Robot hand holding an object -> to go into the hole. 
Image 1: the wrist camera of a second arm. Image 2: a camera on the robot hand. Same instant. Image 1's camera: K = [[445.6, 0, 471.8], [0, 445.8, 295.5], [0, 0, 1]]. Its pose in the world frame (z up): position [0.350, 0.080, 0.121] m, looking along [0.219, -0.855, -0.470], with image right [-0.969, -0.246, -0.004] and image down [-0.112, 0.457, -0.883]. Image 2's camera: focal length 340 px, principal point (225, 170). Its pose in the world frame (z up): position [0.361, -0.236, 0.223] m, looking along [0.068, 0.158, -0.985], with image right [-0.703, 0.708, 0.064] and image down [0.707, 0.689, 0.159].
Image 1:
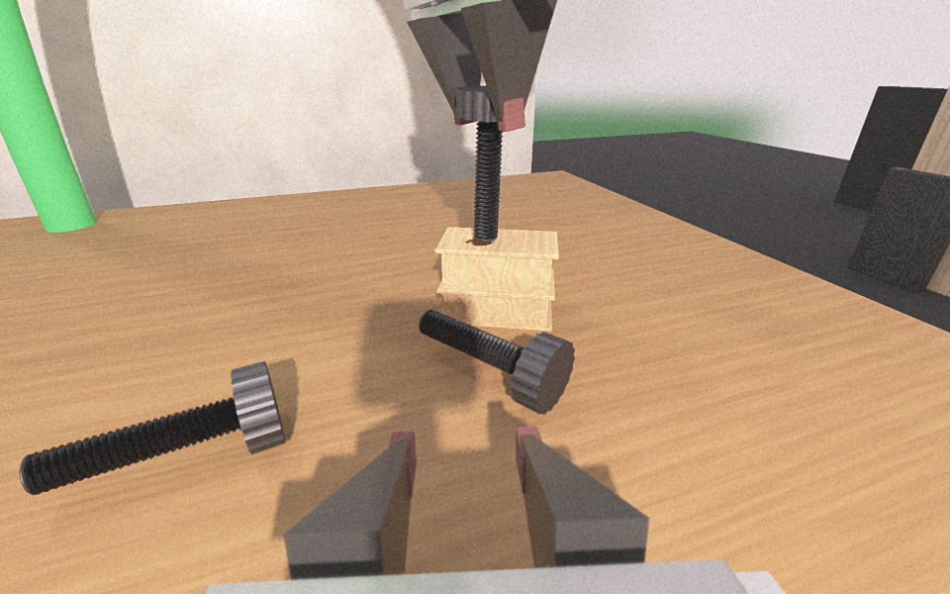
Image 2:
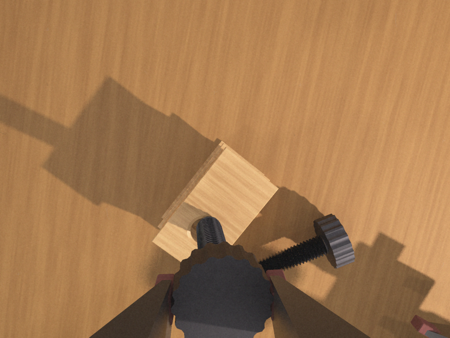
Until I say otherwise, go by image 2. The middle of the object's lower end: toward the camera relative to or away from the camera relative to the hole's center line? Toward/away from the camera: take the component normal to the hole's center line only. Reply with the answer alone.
Toward
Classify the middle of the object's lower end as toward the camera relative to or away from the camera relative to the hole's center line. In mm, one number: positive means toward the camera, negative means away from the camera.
3.1
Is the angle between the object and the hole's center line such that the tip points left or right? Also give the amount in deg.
Left, 2.6°
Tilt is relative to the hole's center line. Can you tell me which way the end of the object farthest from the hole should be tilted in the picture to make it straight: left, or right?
Left
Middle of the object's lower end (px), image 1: (485, 236)
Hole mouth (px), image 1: (479, 239)
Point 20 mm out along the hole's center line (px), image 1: (479, 209)
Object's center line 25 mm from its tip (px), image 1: (487, 199)
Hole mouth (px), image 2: (204, 231)
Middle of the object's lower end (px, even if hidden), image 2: (208, 228)
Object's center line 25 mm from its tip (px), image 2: (211, 243)
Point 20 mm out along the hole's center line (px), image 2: (204, 243)
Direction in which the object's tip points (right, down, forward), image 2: [-0.11, -0.16, 0.98]
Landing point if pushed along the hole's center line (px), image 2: (208, 227)
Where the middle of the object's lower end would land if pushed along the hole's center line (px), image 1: (485, 240)
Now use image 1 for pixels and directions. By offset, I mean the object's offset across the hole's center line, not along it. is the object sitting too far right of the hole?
yes
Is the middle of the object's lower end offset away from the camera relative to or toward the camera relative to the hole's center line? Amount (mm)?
Toward, 0.9 mm
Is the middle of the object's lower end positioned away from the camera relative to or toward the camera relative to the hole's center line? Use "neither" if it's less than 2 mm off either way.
neither
